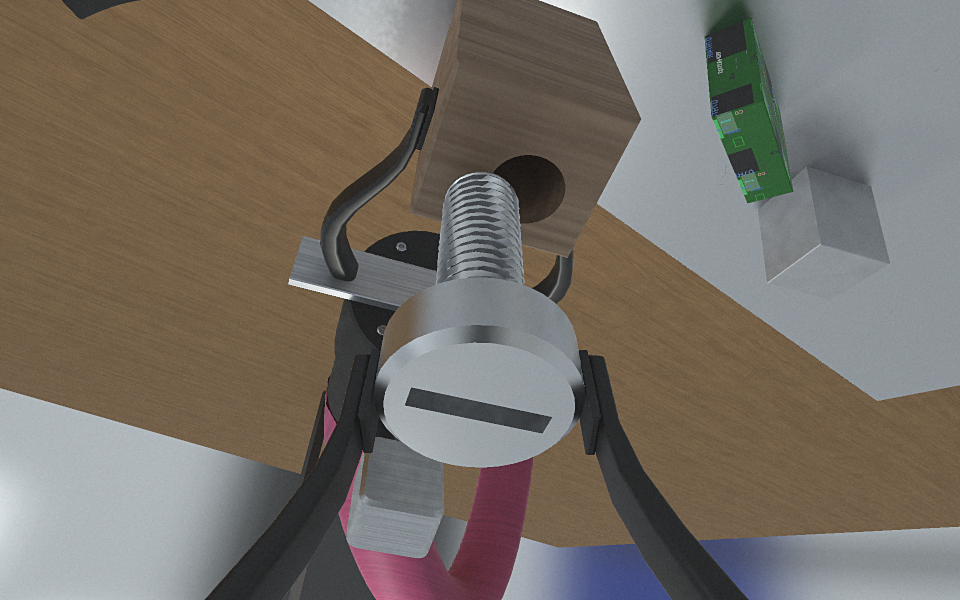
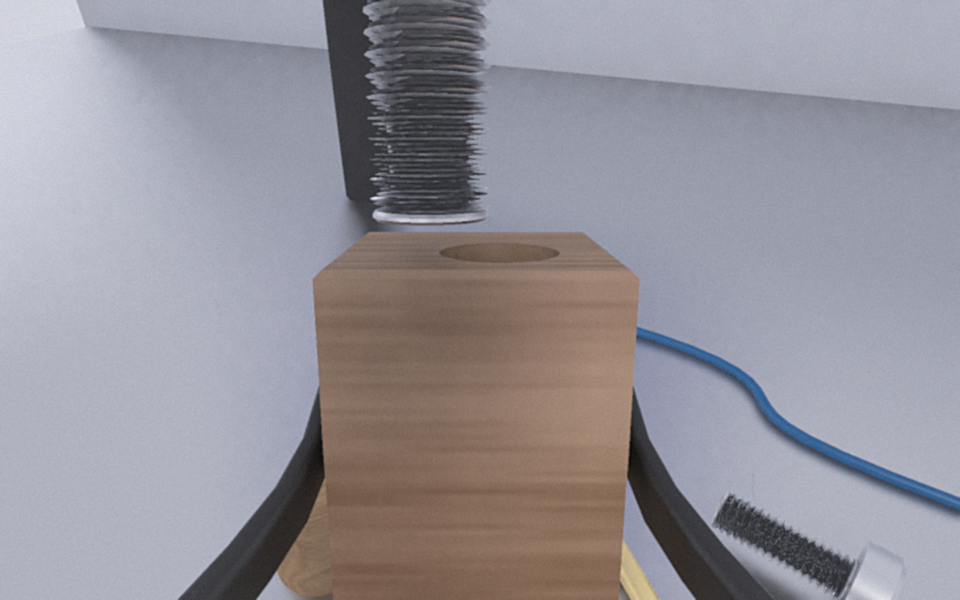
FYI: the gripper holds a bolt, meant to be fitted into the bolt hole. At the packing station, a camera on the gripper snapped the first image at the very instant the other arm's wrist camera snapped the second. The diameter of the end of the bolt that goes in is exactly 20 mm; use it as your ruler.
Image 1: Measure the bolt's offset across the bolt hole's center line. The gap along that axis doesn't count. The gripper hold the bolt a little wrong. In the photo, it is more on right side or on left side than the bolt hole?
Left side

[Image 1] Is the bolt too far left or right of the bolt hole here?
left
